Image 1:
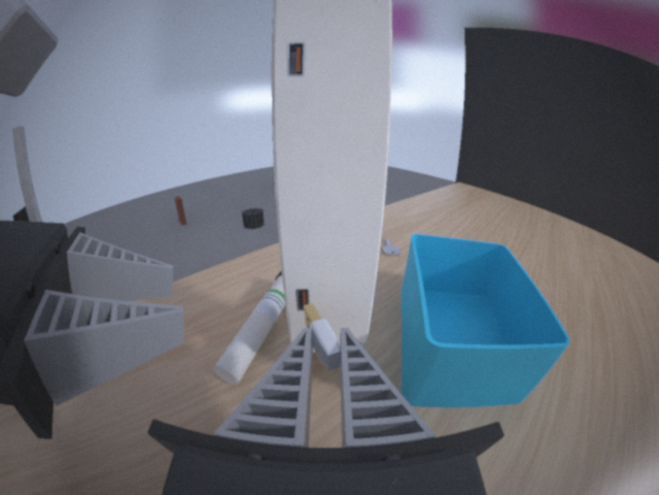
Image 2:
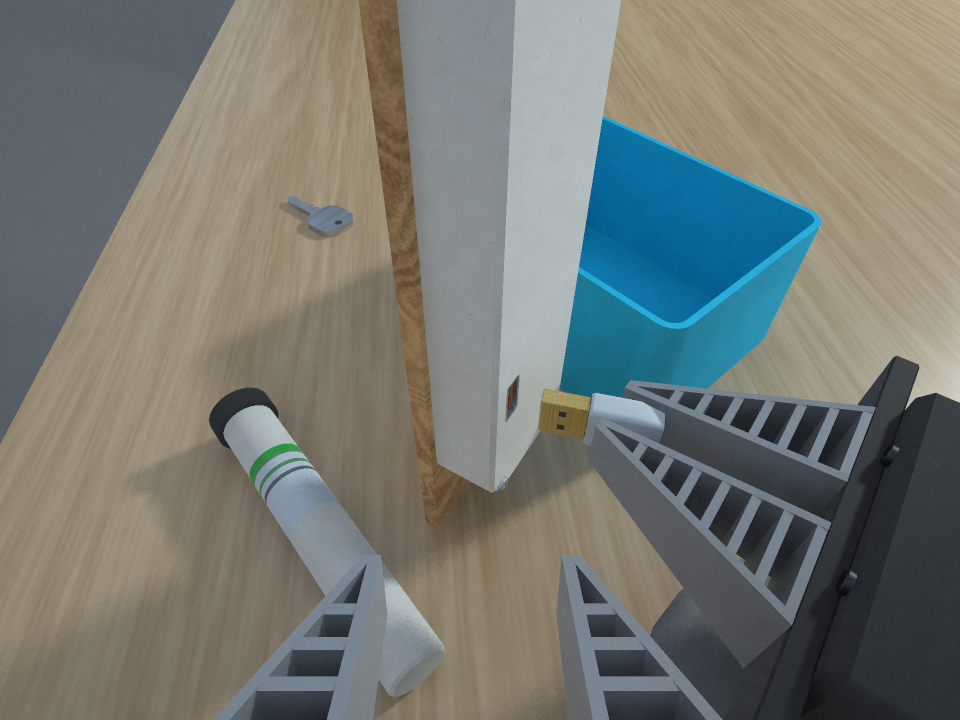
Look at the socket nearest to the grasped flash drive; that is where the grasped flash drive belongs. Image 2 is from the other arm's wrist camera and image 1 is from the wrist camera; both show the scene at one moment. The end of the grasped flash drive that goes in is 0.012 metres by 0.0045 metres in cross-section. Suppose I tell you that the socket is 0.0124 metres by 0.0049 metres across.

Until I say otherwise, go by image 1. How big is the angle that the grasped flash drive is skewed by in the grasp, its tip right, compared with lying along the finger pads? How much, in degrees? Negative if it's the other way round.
-22

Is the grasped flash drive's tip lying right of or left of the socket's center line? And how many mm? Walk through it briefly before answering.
Tip at (309, 313), socket at (302, 300)
Gap along the axis ≈ 6.9 mm
Pushed straight in, it lands at (308, 304)
Its miss has a component of 5.6 px right
Scale that way ≈ 2.08 px/mm
Offset = 5.6 / 2.08 = 2.7 mm
Answer: 2.7 mm right

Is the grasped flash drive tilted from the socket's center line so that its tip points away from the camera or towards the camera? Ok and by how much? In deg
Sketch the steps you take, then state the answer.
Tip at (309, 313)
20 mm back along its center line: (325, 344)
If it were straight, that would be at (310, 346)
The difference has a component of 0.5 px towards the camera
At about 1.57 px/mm, that's 0.5 / 1.57 = 0.3 mm
Its back end leans asin(0.3 / 20) = 1° that way, so its tip points away from the camera
Answer: 1° away

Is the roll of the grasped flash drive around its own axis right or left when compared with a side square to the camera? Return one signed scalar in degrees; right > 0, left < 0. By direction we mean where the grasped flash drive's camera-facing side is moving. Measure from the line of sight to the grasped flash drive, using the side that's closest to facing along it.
17

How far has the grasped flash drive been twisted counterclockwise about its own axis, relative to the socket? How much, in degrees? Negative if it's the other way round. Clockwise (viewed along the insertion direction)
1

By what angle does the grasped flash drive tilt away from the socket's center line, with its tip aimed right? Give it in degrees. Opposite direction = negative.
-17

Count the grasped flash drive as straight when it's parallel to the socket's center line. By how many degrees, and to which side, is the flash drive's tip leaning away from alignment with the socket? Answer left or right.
17 degrees, left

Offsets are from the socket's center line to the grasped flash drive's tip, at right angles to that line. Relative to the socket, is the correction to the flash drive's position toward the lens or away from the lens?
Toward the lens

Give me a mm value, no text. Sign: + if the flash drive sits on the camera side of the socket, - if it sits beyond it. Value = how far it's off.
-2.7

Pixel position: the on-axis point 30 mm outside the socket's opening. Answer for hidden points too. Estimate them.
(303, 348)

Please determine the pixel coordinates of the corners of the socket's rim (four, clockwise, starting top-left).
(296, 290), (307, 289), (308, 309), (298, 310)

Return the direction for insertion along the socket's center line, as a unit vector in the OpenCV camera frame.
[-0.09, -0.46, 0.88]

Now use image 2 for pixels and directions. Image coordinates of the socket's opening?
(512, 398)

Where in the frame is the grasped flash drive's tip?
(540, 409)

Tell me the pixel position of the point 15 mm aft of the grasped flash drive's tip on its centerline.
(599, 421)

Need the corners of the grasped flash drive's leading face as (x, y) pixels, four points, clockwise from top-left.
(543, 387), (540, 416), (537, 430), (540, 401)

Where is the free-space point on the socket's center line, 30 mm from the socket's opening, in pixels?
(623, 450)

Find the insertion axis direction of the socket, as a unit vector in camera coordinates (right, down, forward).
[-0.85, -0.39, 0.35]

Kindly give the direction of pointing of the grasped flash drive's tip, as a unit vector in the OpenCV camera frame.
[-0.97, -0.18, 0.17]

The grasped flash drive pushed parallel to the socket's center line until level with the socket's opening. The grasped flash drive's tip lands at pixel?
(516, 398)

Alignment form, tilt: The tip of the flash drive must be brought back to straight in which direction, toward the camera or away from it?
The tip must be brought back 10° away from the camera.

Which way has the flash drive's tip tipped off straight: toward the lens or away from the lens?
Toward the lens, by 10°.
